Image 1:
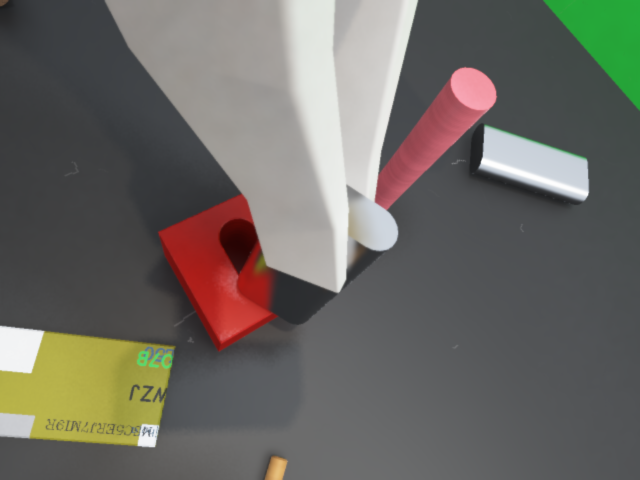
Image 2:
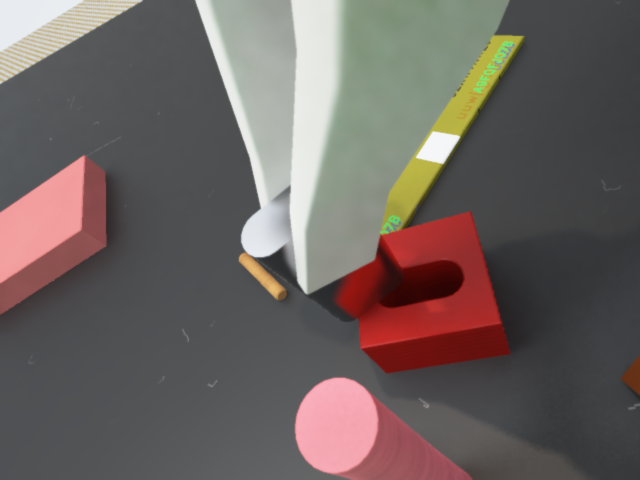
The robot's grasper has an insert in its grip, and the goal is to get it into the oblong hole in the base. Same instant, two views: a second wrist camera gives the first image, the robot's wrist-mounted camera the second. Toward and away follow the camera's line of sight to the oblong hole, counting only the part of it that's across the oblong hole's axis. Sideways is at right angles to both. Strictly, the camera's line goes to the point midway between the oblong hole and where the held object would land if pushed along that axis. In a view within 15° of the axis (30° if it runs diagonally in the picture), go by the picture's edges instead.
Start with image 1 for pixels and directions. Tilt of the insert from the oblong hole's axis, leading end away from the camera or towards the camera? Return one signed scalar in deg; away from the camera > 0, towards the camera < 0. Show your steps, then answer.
Leading end at (275,294)
10 mm back along its center line: (283,284)
If it were straight, that would be at (280,288)
The difference has a component of 4.7 px away from the camera
At about 2.96 px/mm, that's 4.7 / 2.96 = 1.6 mm
Its tail end leans asin(1.6 / 10) = 9° that way, so its leading end points towards the camera
So: -9
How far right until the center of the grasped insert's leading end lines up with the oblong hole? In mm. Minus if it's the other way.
-13.9
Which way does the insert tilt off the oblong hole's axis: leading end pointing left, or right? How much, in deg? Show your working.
Leading end at (275,294)
10 mm back along its center line: (283,284)
If it were straight, that would be at (280,288)
The difference has a component of 1.6 px right
At about 3.05 px/mm, that's 1.6 / 3.05 = 0.5 mm
Its tail end leans asin(0.5 / 10) = 3° that way, so its leading end points left
So: Left, 3°
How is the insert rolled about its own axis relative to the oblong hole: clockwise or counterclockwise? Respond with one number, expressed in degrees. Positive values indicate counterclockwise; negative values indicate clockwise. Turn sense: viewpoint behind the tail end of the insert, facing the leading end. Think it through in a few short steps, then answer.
Across its leading end, its midline runs from (240,273) to (310,316)
Matched to the oblong hole, that would run from (254,260) to (297,330)
So it's rolled about 28° counterclockwise
So: 28
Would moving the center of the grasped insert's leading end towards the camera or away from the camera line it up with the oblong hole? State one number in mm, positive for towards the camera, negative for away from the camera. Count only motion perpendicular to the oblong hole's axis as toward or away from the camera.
-10.0
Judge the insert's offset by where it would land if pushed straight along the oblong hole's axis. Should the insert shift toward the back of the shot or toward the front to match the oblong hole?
Toward the back
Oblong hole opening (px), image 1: (250,255)
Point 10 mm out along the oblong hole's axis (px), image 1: (253,246)
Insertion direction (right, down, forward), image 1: [-0.24, 0.33, 0.91]
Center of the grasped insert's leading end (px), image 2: (366,289)
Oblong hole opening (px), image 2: (417,283)
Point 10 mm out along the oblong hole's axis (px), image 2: (409,269)
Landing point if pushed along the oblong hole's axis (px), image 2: (369,293)
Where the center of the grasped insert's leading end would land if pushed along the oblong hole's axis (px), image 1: (274,296)
